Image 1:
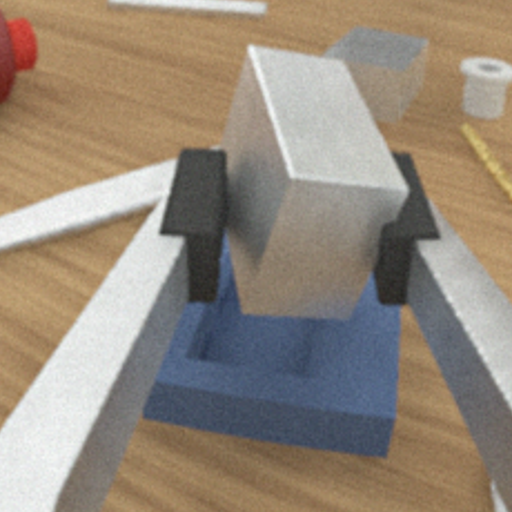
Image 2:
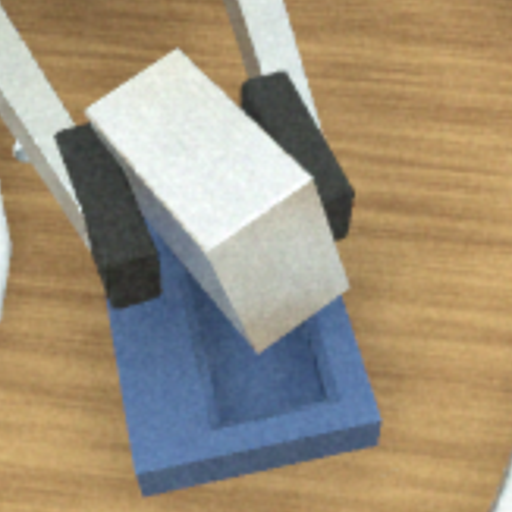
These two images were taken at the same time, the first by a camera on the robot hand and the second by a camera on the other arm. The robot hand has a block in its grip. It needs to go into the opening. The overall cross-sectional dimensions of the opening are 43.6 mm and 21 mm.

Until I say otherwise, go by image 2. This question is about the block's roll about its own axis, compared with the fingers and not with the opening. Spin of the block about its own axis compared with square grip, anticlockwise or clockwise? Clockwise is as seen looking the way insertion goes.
anticlockwise
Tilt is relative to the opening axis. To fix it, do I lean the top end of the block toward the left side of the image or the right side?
Right side
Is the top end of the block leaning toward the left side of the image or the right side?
Left side
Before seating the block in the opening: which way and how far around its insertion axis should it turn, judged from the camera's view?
clockwise 21°
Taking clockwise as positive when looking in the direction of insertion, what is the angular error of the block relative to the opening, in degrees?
-21°
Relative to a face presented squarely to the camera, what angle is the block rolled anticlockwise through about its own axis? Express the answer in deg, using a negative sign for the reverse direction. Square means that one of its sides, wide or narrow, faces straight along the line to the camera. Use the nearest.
13
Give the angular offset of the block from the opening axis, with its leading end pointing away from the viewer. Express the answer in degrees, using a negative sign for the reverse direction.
-2
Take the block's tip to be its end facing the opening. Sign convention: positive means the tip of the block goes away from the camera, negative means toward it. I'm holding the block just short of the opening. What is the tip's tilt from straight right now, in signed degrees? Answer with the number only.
-2
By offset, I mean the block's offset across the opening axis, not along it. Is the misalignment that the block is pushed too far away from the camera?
Yes
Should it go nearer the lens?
Yes
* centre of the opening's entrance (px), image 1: [271, 295]
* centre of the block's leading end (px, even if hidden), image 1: [274, 240]
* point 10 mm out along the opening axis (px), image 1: [274, 257]
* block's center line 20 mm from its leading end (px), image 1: [304, 158]
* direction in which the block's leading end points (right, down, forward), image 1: [-0.27, 0.86, 0.43]
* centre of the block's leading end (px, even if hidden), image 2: [241, 251]
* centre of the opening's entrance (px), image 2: [249, 311]
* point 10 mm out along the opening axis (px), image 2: [247, 283]
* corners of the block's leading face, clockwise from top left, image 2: [147, 218], [226, 164], [346, 289], [259, 352]
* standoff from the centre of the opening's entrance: 16 mm
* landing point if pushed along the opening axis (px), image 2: [245, 298]
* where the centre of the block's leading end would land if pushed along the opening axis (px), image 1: [269, 304]
